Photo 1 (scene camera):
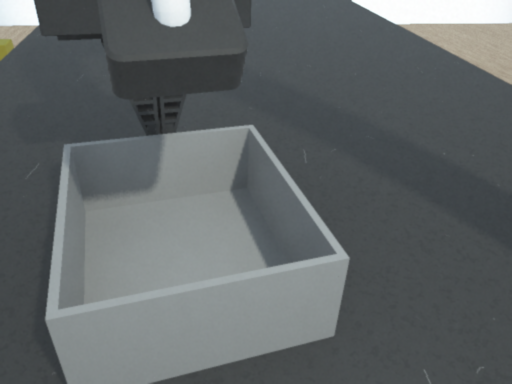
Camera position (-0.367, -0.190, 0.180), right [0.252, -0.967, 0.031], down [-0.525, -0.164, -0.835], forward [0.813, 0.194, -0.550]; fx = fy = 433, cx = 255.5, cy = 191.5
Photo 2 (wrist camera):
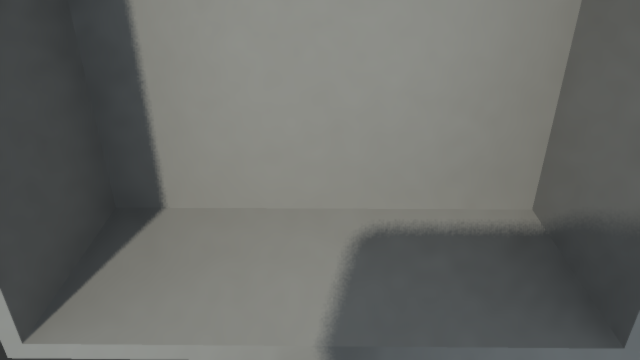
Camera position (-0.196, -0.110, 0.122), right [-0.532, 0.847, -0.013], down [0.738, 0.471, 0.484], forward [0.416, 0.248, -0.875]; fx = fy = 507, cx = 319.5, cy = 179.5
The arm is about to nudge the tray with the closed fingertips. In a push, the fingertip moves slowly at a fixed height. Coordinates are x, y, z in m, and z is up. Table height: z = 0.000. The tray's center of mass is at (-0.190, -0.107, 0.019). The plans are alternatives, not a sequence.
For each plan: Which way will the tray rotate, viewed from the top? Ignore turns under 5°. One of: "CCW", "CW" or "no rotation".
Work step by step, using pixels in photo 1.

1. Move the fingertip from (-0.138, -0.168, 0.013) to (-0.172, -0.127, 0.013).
Center of mass: (185, 240)
Path: (303, 216) to (228, 236)
Looking along the push, its line passes 0.001 m right of the center of mass.
That leaves almost no lever to turn it.
Answer: no rotation

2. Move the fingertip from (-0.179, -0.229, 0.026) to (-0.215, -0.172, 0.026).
Center of mass: (185, 240)
Path: (408, 260) to (289, 285)
Looking along the push, its line passes 0.056 m left of the center of mass.
Pushing on the left turns it clockwise.
Answer: CW

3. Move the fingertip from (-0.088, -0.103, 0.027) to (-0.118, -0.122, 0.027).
Center of mass: (185, 240)
Path: (231, 147) to (244, 170)
Looking along the push, its line passes 0.051 m left of the center of mass.
Pushing on the left turns it clockwise.
Answer: CW

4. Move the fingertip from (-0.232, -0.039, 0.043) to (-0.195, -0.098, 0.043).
Center of mass: (185, 240)
Path: (21, 231) to (163, 209)
The line of the push goes through the center of mass.
That leaves almost no lever to turn it.
Answer: no rotation

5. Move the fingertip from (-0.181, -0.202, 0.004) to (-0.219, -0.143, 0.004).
Center of mass: (185, 240)
Path: (350, 282) to (229, 309)
Looking along the push, its line passes 0.044 m left of the center of mass.
Pushing on the left turns it clockwise.
Answer: CW

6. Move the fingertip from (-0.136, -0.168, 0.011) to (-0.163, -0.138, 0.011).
Center of mass: (185, 240)
Path: (304, 217) to (249, 233)
Looking along the push, its line passes 0.001 m left of the center of mass.
That leaves almost no lever to turn it.
Answer: no rotation
